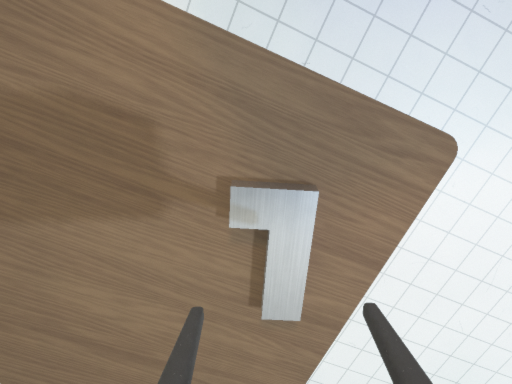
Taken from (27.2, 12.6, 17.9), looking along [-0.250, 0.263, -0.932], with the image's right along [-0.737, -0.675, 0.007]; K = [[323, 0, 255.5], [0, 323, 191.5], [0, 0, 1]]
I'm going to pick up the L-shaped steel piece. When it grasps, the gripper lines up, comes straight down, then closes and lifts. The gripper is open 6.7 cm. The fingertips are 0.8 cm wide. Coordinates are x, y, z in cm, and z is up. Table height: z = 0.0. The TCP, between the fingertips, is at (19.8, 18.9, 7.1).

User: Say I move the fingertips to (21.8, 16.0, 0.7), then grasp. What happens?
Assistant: It slips out as the fingers close.

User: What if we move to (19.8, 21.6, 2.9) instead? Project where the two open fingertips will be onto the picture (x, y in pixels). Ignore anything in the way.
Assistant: (184, 287) and (303, 285)

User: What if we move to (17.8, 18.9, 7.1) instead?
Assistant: (239, 337) and (392, 333)

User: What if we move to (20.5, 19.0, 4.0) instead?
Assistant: (200, 264) and (333, 261)
